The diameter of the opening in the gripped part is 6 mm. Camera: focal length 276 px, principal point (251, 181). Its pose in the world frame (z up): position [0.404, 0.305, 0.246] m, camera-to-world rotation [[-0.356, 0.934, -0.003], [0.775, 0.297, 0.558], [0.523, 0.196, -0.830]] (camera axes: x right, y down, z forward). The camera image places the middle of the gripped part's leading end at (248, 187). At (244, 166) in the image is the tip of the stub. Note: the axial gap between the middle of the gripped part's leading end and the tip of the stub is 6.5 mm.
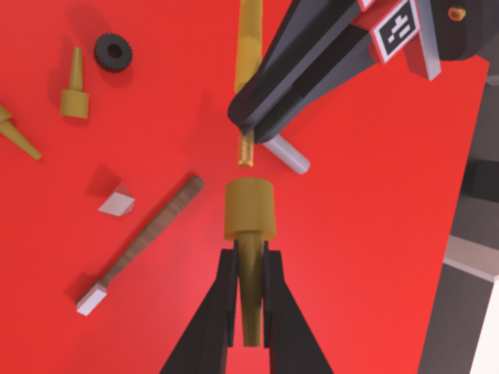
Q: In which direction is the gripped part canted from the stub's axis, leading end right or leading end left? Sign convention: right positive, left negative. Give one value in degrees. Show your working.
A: Leading end at (248, 187)
30 mm back along its center line: (250, 281)
If it were straight, that would be at (245, 281)
The difference has a component of 4.9 px right
At about 3.43 px/mm, that's 4.9 / 3.43 = 1.4 mm
Its back end leans asin(1.4 / 30) = 3° that way, so its leading end points left
Final answer: -3

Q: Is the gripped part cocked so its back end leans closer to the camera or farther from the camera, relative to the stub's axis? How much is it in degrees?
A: 0°

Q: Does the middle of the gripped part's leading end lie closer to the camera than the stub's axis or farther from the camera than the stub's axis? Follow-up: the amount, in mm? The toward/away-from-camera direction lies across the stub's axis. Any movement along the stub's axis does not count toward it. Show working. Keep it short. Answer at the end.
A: Leading end at (248, 187), stub at (244, 166)
Gap along the axis ≈ 6.5 mm
Pushed straight on, it lands at (249, 171)
Its miss has a component of 4.5 px farther from the camera
Scale that way ≈ 1.4 px/mm
Offset = 4.5 / 1.4 = 3.2 mm
Final answer: Farther, 3.2 mm

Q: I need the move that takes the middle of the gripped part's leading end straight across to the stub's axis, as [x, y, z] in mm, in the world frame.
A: [-0.8, -3.3, 1.3]

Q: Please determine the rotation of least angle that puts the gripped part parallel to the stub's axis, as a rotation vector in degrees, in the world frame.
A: [1, 2, -2]

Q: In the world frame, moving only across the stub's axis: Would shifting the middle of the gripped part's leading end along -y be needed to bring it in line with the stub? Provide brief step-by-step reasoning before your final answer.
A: Move right ≈ -1.7 mm, along [-0.32, 0.80, 0.51]
Move farther from the camera ≈ -3.2 mm, along [0.42, 0.61, -0.67]
y: -1.7 × 0.8 + -3.2 × 0.61 = -3.3 mm
Final answer: Yes

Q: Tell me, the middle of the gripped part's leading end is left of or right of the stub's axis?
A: Right

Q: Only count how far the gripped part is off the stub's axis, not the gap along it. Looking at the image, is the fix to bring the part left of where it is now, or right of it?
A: The fix is to bring it left.

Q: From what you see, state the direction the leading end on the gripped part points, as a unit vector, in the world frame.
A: [-0.83, -0.03, -0.56]

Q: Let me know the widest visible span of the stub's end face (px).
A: 12 px

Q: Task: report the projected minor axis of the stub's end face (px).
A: 6 px

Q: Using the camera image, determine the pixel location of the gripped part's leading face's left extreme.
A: (224, 188)

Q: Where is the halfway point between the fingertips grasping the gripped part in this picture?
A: (250, 257)

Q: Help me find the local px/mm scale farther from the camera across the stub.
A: 1.4

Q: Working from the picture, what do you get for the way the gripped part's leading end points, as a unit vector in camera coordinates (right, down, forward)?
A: [-0.02, -0.89, 0.45]

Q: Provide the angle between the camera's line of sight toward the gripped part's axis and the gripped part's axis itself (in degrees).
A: 65°

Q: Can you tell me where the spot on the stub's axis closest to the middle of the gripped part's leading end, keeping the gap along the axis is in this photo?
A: (243, 183)
